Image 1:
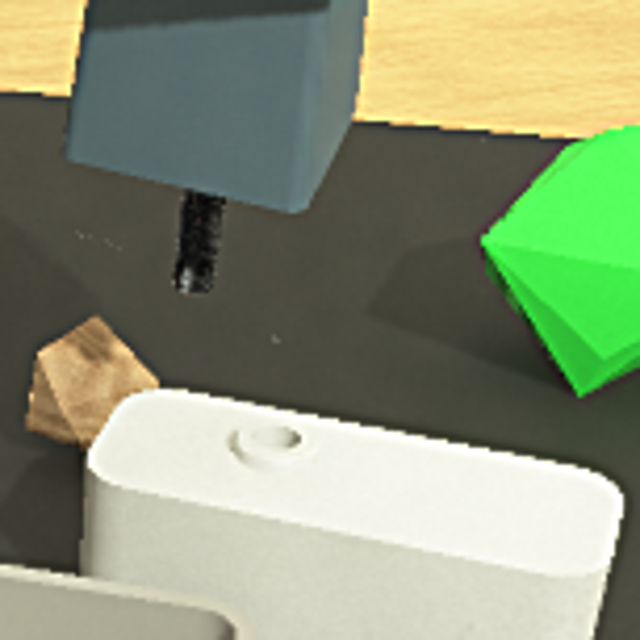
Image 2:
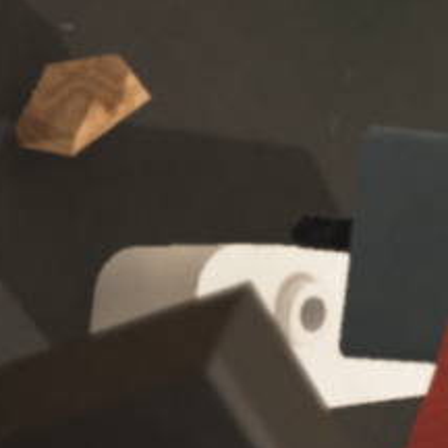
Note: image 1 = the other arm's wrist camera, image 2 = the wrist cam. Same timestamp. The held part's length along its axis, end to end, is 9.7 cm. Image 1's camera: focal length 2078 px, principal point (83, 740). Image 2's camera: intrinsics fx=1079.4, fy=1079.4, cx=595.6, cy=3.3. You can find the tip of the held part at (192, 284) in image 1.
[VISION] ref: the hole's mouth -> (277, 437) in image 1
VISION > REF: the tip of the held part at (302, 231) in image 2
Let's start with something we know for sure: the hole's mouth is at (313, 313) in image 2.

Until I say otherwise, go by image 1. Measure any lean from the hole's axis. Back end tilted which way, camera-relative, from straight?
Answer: Toward the camera.

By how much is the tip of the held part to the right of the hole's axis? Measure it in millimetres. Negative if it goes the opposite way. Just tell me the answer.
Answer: -13.9

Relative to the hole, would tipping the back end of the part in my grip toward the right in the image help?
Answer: No

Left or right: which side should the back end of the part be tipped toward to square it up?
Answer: Left

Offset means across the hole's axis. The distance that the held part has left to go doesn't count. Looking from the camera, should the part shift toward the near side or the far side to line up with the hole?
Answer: Near side

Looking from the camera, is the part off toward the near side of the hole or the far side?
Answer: Far side
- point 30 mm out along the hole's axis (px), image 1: (300, 235)
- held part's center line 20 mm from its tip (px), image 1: (209, 155)
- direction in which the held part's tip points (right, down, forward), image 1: [-0.08, 0.71, 0.70]
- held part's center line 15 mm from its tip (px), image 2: (374, 237)
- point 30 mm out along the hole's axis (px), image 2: (442, 316)
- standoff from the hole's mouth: 13.5 mm
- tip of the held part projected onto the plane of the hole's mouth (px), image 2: (245, 232)
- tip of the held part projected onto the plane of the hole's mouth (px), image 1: (185, 370)
